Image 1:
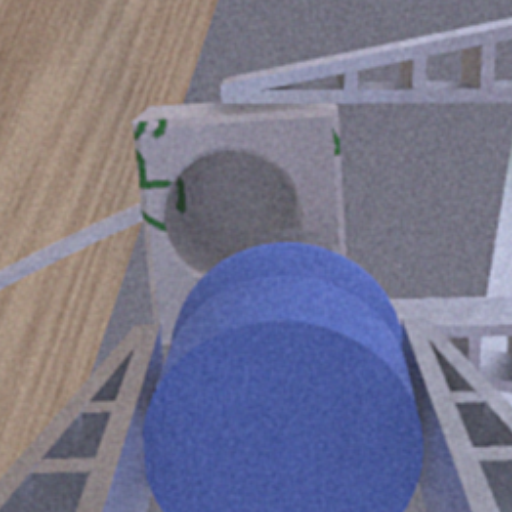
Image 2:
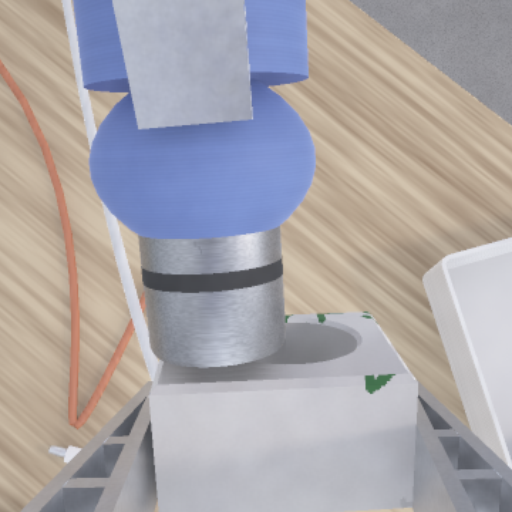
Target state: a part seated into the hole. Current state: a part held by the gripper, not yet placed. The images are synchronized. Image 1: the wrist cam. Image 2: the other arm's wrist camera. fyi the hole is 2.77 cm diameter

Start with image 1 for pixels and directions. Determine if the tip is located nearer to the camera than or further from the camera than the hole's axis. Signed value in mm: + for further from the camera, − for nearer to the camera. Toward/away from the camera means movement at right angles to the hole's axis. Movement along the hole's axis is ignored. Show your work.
Image 1: tip at (291, 288), hole at (231, 218)
Image 2: tip at (219, 345), hole at (291, 338)
Let g be the gap along the axis, d the offset away from image 1's camera, and s the offset to the right in image 1
s ≈ 12.9 mm
In image 1 it looks 11.8 mm out along the axis: 0.24 g + 0.96 d - 0.14 s = 11.8
In image 2 it looks -1.1 mm out along the axis: 0.94 g + 0.01 d - 0.33 s = -1.1
Solving: g = 3.2 mm, d = 13.4 mm
So: 13.4
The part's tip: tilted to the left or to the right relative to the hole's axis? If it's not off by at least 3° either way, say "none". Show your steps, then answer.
Tip at (291, 288)
50 mm back along its center line: (285, 399)
If it were straight, that would be at (297, 389)
The difference has a component of 11.5 px to the left
At about 6.56 px/mm, that's 11.5 / 6.56 = 1.8 mm
Its rear end leans asin(1.8 / 50) = 2° that way, so its tip points to the right
So: none
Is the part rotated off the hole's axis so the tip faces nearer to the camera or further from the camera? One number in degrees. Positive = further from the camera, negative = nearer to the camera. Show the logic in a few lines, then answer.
If it were straight, the part would be seen about 18° from end-on
It's seen about 20° from end-on
Its rear end leans 20 - 18 = 2° further from the camera, so its tip points nearer to the camera
So: -2
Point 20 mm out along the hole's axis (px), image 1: (226, 243)
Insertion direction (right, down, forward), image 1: [-0.02, -0.25, 0.97]
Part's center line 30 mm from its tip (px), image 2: (206, 186)
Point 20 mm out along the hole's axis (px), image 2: (290, 245)
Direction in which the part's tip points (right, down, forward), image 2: [0.05, 0.96, 0.26]
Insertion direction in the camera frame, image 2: [0.02, 0.96, 0.29]
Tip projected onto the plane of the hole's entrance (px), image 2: (219, 360)
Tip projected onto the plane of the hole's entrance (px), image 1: (290, 283)
